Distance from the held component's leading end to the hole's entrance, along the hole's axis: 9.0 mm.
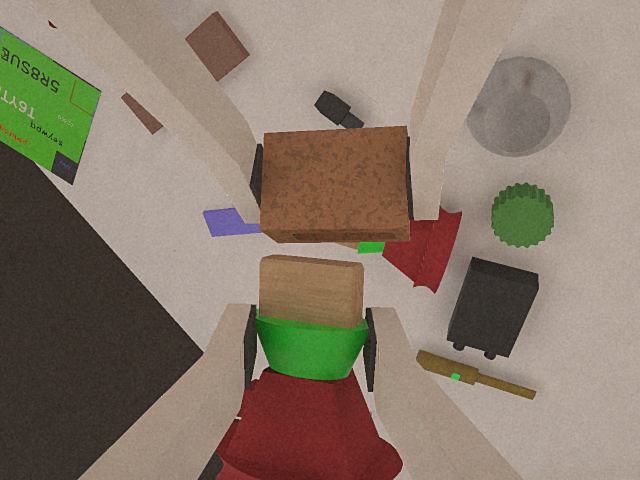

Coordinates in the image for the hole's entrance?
(344, 236)

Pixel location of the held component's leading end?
(311, 260)

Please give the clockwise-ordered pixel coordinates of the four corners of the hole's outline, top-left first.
(290, 233), (394, 232), (396, 239), (298, 240)

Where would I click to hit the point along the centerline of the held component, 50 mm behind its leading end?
(306, 427)

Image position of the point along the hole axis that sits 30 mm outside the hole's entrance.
(342, 337)

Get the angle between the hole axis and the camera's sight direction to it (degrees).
78 degrees

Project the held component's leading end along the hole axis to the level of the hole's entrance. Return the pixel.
(312, 229)

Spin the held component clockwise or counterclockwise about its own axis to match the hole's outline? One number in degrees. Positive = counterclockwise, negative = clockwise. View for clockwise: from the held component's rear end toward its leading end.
-12

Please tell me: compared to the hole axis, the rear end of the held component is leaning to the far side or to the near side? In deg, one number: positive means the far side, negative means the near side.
19

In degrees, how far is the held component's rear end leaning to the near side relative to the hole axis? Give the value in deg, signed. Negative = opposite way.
-19

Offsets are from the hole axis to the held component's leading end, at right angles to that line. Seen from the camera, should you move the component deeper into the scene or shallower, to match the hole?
Deeper

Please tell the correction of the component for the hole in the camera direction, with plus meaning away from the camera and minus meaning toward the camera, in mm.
+9.7 mm

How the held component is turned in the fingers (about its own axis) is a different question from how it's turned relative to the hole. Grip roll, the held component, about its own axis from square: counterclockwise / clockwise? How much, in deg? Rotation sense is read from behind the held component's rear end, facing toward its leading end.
counterclockwise, 24 degrees

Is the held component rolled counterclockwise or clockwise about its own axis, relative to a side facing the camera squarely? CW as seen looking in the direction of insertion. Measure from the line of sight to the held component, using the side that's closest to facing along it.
counterclockwise

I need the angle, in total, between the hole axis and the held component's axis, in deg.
19 degrees
